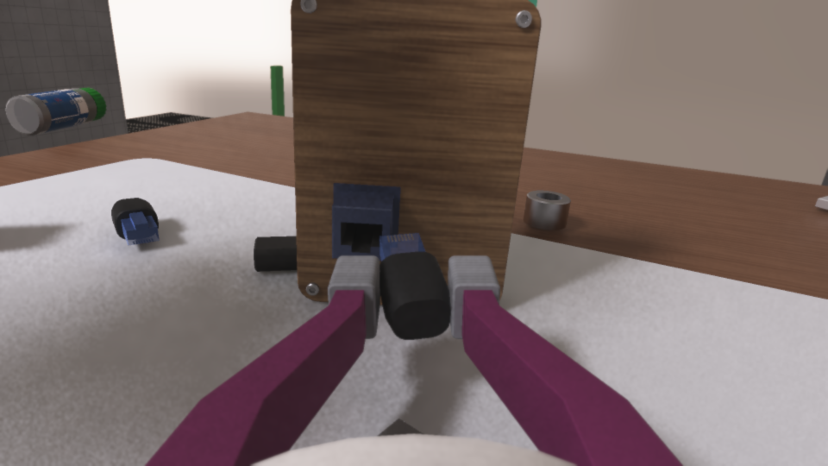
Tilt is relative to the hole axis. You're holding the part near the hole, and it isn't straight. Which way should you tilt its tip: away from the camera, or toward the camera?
away
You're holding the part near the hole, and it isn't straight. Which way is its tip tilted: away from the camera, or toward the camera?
toward
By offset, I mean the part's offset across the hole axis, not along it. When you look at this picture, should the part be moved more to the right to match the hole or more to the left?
left
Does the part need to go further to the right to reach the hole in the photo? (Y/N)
N
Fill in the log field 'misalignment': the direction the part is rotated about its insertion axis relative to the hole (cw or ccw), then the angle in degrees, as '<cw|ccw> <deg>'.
ccw 4
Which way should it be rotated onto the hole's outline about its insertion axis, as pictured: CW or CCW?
CW
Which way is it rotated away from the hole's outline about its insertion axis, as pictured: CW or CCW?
CCW
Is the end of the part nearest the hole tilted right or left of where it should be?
left
